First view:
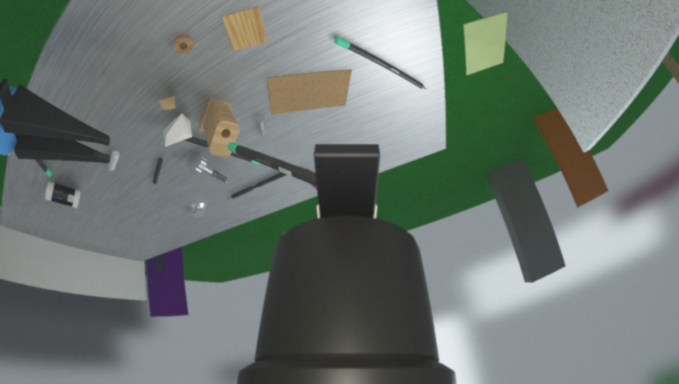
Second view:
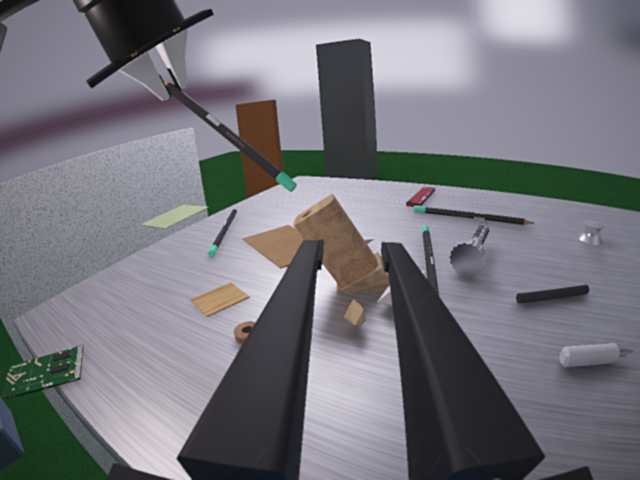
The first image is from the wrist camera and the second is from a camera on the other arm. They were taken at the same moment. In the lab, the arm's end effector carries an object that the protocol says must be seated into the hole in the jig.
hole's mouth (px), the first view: [225, 133]
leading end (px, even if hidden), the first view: [230, 146]
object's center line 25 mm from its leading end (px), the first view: [245, 151]
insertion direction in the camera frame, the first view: [-0.53, -0.56, 0.64]
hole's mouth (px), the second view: [306, 213]
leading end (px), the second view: [294, 188]
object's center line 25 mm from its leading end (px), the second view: [267, 166]
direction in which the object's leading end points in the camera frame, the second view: [0.76, 0.64, 0.03]
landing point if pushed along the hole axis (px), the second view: [310, 210]
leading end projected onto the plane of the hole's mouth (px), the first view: [226, 137]
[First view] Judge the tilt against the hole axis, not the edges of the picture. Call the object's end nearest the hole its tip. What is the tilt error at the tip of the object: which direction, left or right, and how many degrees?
Left, 20.2°
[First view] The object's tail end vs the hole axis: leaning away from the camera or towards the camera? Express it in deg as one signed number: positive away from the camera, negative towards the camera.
-6.1
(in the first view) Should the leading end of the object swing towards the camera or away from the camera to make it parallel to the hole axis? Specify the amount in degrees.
6.1 deg towards
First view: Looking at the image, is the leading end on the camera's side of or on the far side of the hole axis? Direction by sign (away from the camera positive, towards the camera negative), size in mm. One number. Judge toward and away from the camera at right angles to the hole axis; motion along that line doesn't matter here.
3.6
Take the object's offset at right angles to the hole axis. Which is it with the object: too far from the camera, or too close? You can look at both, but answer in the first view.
Too far from the camera, 3.6 mm.
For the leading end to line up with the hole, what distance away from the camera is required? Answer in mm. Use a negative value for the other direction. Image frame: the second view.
-1.1
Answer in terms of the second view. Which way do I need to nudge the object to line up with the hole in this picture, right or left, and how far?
Left, 3.5 mm
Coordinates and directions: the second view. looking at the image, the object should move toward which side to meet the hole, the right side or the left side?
the left side
